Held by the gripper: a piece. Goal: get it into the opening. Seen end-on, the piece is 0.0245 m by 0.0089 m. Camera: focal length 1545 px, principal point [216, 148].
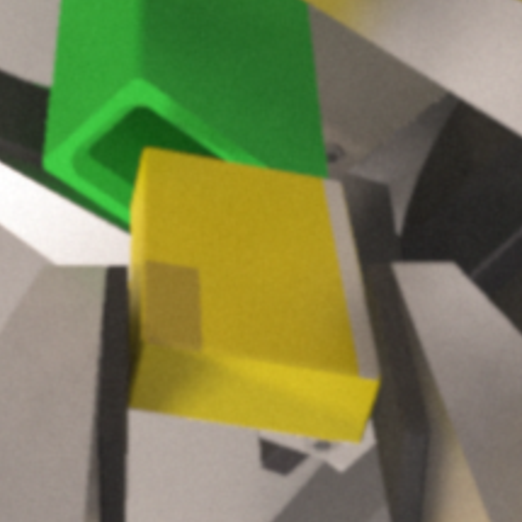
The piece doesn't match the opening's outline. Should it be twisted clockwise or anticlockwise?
clockwise
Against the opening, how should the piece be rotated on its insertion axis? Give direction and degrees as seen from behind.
Clockwise 30°
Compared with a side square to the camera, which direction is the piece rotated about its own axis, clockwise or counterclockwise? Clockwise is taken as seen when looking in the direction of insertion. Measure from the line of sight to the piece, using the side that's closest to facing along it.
Clockwise
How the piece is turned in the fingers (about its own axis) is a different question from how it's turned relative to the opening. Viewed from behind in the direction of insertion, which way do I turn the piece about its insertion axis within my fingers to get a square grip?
Anticlockwise
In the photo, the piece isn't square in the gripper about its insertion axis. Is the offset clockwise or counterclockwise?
Clockwise
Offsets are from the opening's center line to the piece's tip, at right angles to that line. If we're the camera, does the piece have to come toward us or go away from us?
away from us
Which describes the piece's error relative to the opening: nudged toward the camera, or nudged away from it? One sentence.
It's nudged toward the camera.
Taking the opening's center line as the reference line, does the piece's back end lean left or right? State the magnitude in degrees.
Right, 1°
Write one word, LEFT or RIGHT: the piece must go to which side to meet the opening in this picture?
LEFT
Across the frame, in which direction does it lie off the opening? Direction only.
right
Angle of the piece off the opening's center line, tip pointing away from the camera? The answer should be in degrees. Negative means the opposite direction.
11
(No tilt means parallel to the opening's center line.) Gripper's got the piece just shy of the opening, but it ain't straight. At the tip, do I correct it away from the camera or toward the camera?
Toward
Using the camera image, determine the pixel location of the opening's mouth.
[190, 191]
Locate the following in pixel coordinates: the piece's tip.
[236, 194]
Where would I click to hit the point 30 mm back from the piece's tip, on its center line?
[248, 337]
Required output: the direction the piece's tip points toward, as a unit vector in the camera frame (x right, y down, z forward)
[-0.03, -0.47, 0.88]
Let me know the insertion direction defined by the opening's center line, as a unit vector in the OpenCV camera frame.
[-0.02, -0.63, 0.77]
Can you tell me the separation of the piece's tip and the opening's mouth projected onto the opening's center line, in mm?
6.4 mm
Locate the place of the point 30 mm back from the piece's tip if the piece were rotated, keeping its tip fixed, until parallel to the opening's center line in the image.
[244, 378]
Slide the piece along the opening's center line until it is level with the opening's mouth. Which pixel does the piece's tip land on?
[234, 161]
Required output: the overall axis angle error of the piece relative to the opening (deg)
11°
